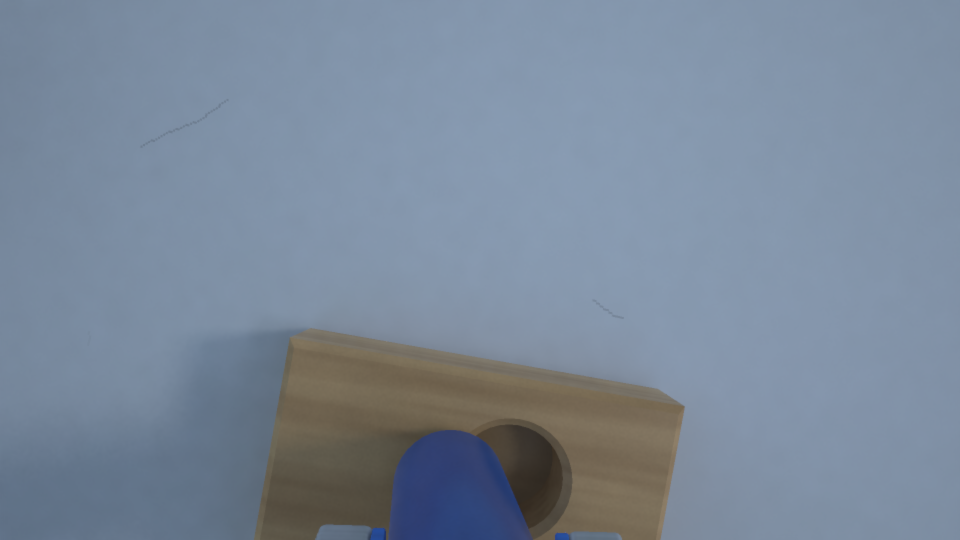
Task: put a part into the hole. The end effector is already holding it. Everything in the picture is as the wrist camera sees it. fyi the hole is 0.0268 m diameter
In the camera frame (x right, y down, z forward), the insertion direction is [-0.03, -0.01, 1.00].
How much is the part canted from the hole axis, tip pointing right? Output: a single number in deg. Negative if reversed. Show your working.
Tip at (449, 485)
20 mm back along its center line: (454, 519)
If it were straight, that would be at (447, 519)
The difference has a component of 7.2 px right
At about 4.87 px/mm, that's 7.2 / 4.87 = 1.5 mm
Its rear end leans asin(1.5 / 20) = 4° that way, so its tip points left
=> -4
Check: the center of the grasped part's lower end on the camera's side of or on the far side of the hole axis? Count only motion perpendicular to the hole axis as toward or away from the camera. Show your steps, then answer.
Tip at (449, 485), hole at (509, 481)
Gap along the axis ≈ 2.2 mm
Pushed straight in, it lands at (449, 481)
Its miss has a component of 5.4 px towards the camera
Scale that way ≈ 4.12 px/mm
Offset = 5.4 / 4.12 = 1.3 mm
=> camera's side
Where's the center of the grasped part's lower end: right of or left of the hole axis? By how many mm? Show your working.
Tip at (449, 485), hole at (509, 481)
Gap along the axis ≈ 2.2 mm
Pushed straight in, it lands at (449, 481)
Its miss has a component of 59.6 px left
Scale that way ≈ 4.15 px/mm
Offset = 59.6 / 4.15 = 14.4 mm
=> left, 14.4 mm
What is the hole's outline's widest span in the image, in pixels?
111 px
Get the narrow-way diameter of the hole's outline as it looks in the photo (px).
109 px
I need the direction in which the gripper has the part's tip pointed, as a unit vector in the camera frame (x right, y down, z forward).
[-0.10, -0.01, 0.99]
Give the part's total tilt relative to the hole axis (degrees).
4°
